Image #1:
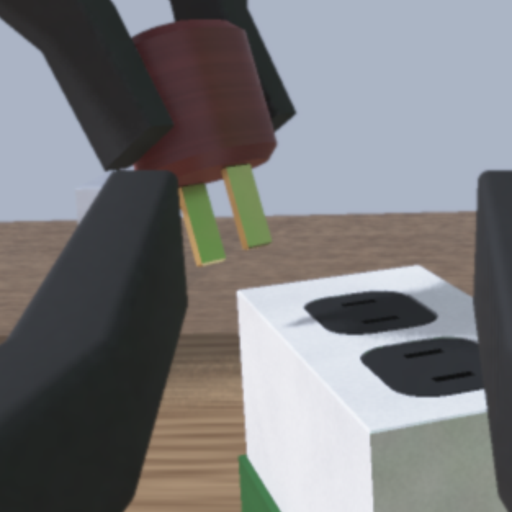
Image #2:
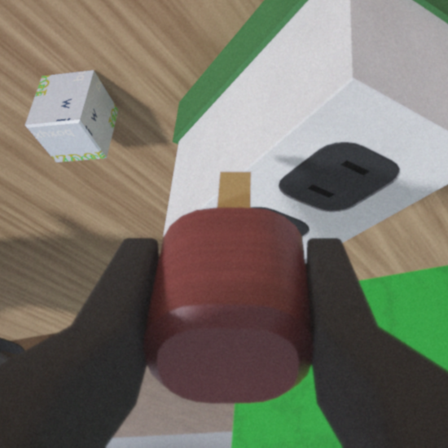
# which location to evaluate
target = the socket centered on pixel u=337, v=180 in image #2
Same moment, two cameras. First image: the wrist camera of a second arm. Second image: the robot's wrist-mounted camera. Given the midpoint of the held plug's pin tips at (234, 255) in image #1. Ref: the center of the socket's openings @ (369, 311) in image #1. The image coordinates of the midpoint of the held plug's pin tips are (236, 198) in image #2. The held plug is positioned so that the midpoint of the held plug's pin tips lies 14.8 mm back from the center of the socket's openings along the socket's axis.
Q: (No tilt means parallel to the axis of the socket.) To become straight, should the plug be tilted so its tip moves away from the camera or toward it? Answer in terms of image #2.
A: It should be tilted so its tip moves toward the camera.
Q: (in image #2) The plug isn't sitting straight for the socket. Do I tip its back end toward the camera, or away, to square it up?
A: Away
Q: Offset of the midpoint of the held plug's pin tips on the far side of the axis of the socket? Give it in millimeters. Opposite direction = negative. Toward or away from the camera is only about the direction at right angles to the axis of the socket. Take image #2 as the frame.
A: -13.5
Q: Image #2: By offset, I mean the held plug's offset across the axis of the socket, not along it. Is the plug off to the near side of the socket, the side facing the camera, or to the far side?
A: near
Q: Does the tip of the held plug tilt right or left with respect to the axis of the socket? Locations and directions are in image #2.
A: Left
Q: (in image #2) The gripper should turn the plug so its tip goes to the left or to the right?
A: So the tip goes to the right.
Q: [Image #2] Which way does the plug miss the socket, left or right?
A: left
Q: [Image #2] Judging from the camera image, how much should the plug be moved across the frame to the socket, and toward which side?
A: 22.5 mm toward the right
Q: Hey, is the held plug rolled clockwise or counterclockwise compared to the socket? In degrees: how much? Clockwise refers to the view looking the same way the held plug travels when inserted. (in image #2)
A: Counterclockwise, 34 degrees
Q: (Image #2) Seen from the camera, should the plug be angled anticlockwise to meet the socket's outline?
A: No
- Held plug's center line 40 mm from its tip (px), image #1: (177, 51)
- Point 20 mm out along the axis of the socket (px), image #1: (364, 210)
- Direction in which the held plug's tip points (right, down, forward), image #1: [0.29, 0.95, -0.14]
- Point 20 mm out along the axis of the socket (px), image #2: (338, 254)
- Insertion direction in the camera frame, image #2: [0.06, -0.85, 0.52]
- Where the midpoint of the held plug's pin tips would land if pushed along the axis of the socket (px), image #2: (241, 142)
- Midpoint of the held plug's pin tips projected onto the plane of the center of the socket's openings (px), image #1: (239, 333)
